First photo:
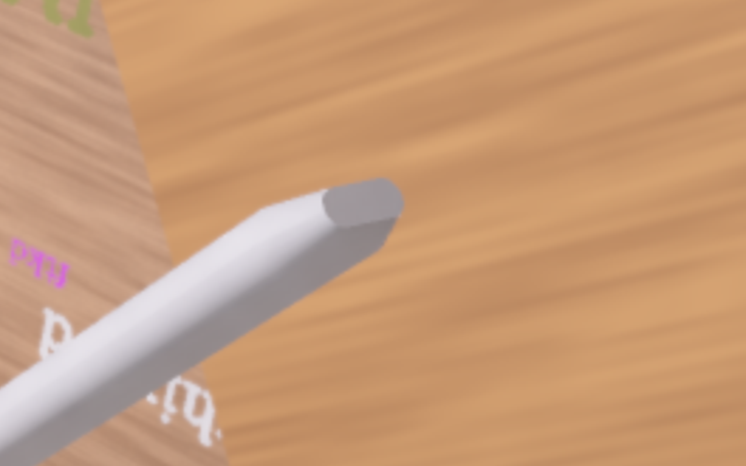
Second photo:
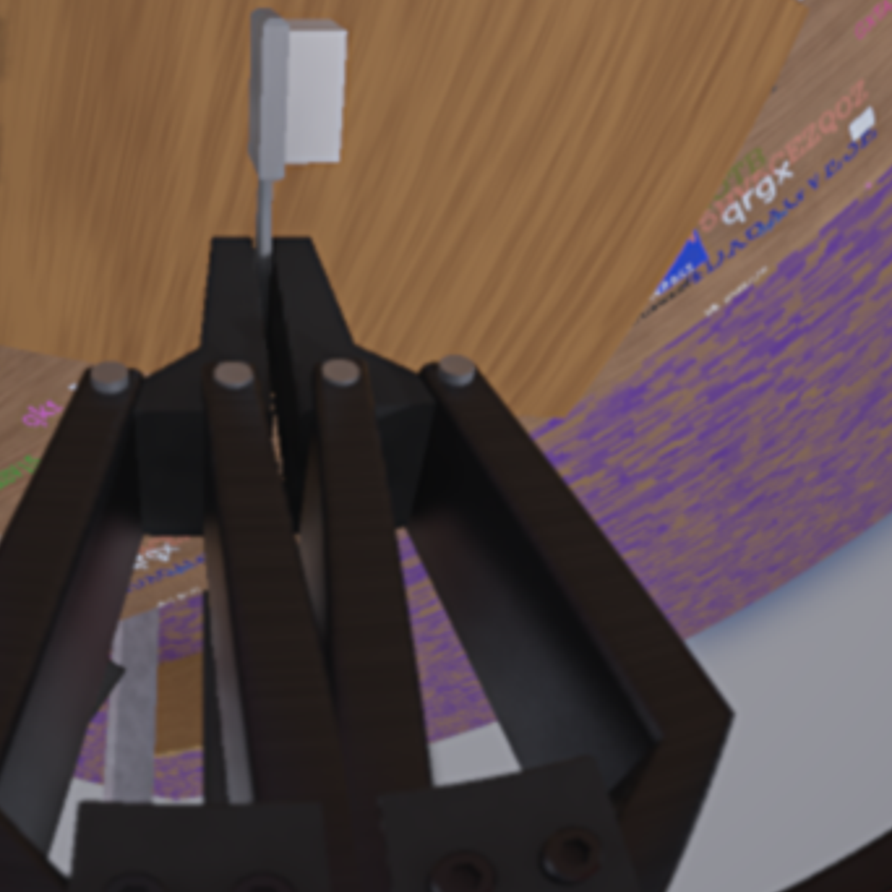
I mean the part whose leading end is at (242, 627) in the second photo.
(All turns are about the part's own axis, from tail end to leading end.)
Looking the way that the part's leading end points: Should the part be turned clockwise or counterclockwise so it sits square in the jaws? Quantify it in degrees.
Clockwise, 6°
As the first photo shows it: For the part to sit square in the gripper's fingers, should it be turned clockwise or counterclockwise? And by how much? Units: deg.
Counterclockwise, 6°
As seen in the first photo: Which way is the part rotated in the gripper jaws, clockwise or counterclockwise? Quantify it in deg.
Clockwise, 6°
